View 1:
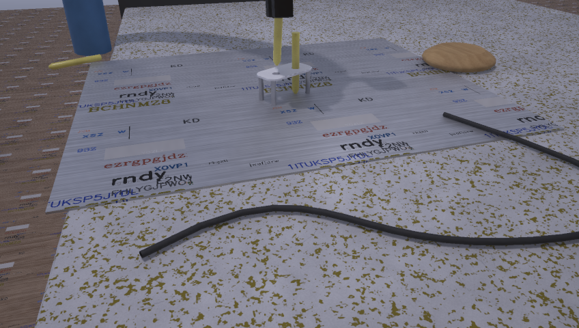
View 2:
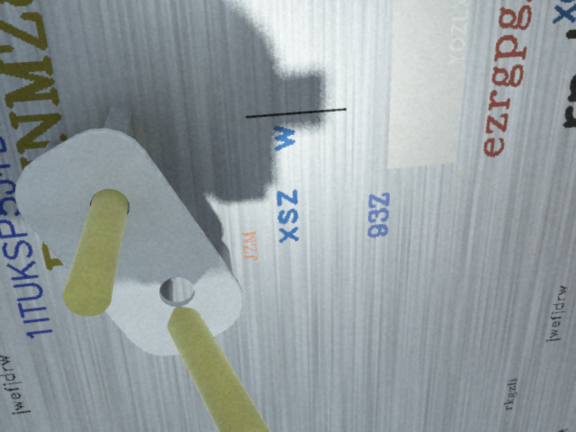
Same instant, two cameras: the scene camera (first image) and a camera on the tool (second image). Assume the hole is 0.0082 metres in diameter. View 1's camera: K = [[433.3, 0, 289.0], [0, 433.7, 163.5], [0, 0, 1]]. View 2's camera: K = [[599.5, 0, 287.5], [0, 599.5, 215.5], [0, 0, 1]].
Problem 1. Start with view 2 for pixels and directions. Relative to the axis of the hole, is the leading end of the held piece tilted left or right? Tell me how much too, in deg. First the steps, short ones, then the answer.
Leading end at (178, 311)
30 mm back along its center line: (227, 401)
If it were straight, that would be at (178, 410)
The difference has a component of 50.0 px right
At about 5.69 px/mm, that's 50.0 / 5.69 = 8.8 mm
Its tail end leans asin(8.8 / 30) = 17° that way, so its leading end points left
Final answer: left, 17 degrees
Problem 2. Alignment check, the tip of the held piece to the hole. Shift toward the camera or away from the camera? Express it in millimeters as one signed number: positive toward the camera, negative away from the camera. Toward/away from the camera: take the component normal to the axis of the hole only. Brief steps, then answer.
View 2: leading end at (178, 311), hole at (177, 292)
View 1: leading end at (276, 64), hole at (276, 73)
Let g be the gap along the axis, d the offset away from view 2's camera, and s the offset to the right in view 2
s ≈ 0.3 mm
In view 2 it looks 4.3 mm out along the axis: 0.54 g + 0.84 d = 4.3
In view 1 it looks 8.3 mm out along the axis: 0.95 g - 0.05 d - 0.31 s = 8.3
Solving: g = 8.8 mm, d = -0.5 mm
Final answer: -0.5
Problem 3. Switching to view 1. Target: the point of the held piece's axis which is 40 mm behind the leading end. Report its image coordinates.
(278, 26)
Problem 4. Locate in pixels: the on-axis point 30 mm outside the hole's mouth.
(275, 42)
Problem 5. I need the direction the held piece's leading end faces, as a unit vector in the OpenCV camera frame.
[-0.06, 0.69, 0.73]
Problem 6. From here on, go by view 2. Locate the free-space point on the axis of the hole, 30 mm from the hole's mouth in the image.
(176, 378)
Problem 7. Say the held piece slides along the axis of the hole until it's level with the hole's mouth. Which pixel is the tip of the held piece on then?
(178, 290)
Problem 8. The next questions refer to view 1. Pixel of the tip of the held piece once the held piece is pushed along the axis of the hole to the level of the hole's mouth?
(276, 73)
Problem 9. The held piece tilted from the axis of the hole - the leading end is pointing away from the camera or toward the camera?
away
